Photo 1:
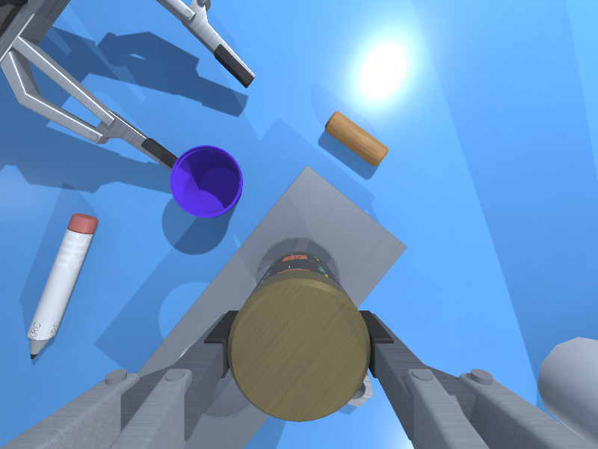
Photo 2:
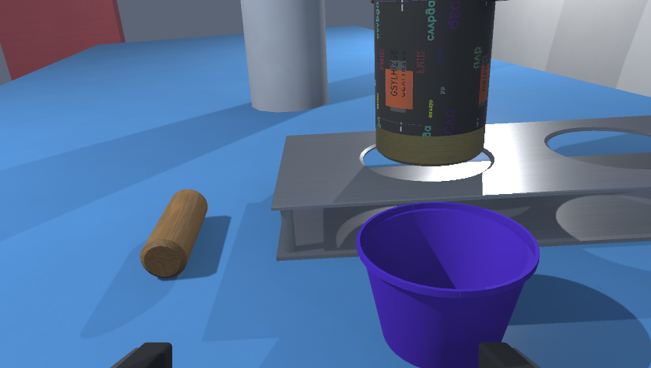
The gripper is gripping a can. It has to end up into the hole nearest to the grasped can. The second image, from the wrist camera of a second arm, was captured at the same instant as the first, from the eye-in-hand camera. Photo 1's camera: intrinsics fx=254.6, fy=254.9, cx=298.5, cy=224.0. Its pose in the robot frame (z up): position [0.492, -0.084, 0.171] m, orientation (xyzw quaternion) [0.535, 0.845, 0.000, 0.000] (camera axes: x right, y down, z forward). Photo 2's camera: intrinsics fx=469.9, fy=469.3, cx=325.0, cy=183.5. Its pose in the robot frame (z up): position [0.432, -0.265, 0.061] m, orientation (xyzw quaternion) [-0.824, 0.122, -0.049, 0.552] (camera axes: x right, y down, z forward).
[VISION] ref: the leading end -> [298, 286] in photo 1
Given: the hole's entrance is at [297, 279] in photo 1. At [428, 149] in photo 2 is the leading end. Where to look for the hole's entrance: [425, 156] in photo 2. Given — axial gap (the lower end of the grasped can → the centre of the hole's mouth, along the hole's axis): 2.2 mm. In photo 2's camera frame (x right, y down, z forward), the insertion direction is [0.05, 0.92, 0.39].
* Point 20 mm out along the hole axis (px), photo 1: [296, 286]
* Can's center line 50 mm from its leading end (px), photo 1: [298, 308]
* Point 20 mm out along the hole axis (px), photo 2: [426, 116]
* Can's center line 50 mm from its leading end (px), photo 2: [431, 44]
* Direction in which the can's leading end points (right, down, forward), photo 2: [0.05, 0.92, 0.39]
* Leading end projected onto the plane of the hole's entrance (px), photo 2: [428, 153]
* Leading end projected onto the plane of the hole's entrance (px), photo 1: [298, 285]
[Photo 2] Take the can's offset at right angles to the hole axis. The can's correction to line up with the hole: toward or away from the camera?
Toward
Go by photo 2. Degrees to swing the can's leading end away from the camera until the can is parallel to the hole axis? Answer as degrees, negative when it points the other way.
0
